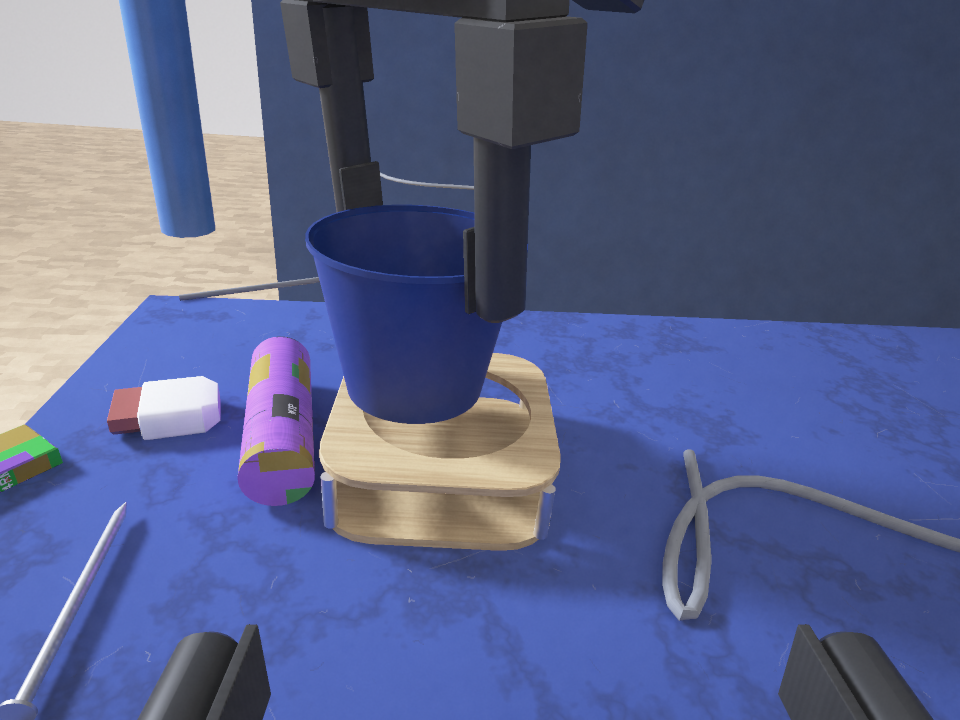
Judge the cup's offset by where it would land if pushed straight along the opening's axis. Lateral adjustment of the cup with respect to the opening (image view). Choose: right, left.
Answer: Right

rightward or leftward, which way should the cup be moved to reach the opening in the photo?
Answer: rightward

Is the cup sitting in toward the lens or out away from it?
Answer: out
